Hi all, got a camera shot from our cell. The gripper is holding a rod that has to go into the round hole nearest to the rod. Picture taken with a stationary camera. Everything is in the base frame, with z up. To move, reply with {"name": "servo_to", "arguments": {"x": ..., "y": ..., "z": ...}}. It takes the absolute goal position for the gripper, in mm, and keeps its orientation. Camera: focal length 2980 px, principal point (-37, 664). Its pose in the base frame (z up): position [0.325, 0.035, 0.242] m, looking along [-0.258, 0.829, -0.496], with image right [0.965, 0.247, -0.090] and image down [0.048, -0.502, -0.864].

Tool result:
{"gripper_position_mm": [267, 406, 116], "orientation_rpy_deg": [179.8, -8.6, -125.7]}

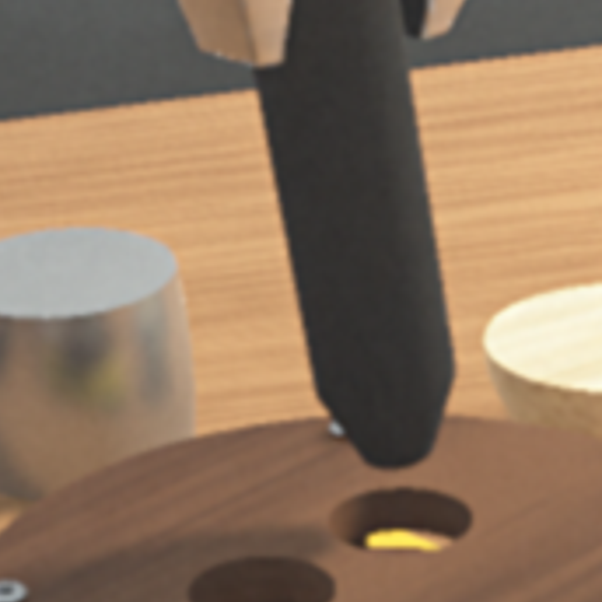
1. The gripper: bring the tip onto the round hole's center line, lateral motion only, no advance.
{"name": "servo_to", "arguments": {"x": 267, "y": 406, "z": 116}}
